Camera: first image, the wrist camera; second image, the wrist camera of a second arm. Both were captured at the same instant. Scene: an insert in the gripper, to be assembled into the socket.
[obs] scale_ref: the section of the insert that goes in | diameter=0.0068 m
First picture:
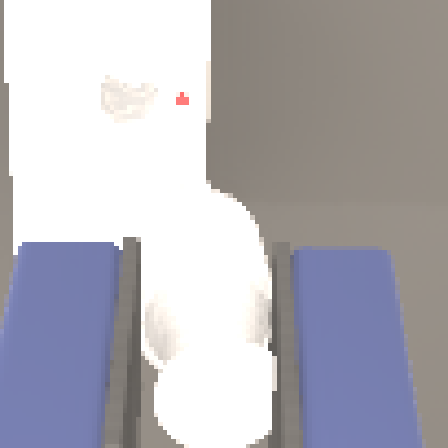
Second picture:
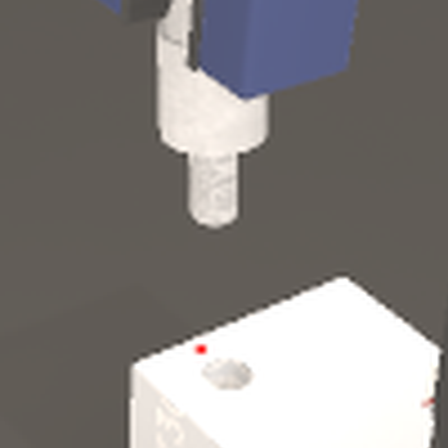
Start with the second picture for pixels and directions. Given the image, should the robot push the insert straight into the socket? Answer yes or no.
No. Tilt the insert's tail end 4 degrees to the right and 5 degrees nearer to the camera, pivoting on its tip. Move the insert 3.7 mm to the right and 6.4 mm nearer to the camera. Then push it straight in.
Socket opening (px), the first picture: (128, 96)
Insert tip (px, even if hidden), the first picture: (182, 194)
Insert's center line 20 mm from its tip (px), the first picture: (199, 283)
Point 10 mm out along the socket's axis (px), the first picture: (124, 130)
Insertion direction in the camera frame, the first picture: [-0.04, -0.60, 0.80]
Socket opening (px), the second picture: (227, 374)
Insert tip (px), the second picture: (214, 215)
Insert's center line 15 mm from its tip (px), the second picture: (213, 117)
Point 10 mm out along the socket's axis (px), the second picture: (232, 320)
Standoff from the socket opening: 23.6 mm
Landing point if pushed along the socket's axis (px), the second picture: (205, 346)
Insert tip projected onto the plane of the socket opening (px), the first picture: (186, 109)
